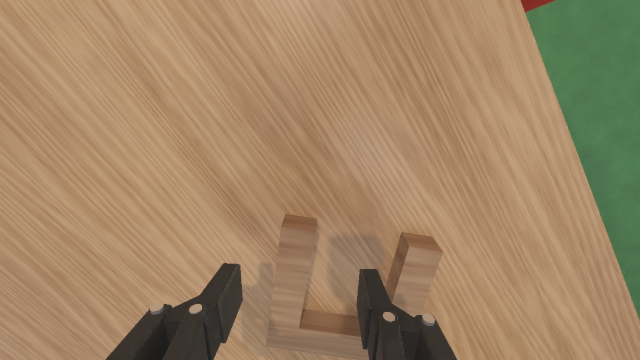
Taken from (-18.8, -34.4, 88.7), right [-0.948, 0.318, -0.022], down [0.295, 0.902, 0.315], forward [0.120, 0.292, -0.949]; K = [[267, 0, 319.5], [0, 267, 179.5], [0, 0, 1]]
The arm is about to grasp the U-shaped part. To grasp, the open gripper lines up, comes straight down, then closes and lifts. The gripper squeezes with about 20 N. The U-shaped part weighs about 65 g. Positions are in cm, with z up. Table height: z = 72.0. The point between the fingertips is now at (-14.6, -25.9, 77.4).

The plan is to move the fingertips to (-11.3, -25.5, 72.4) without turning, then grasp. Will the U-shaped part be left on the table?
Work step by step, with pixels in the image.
Open fingertips: (222, 250) and (307, 253)
Their height above the table: 0.4 cm
Way in: a finger hits the U-shaped part at (306, 251).
Answer: Yes.

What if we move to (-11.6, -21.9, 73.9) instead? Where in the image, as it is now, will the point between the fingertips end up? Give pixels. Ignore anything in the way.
(283, 306)

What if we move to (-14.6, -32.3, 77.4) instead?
(250, 170)

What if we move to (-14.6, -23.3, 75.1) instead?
(317, 291)
